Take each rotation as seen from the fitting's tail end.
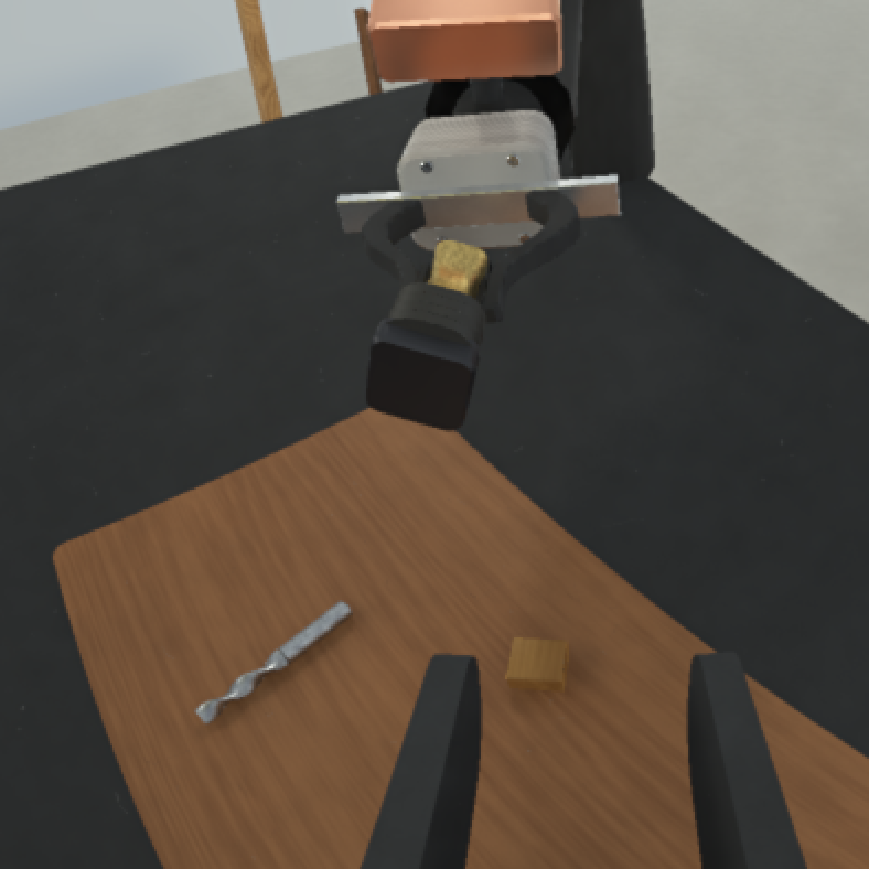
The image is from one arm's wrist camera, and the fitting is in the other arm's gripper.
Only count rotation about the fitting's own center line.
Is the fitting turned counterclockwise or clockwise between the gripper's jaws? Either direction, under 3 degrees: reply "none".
Counterclockwise
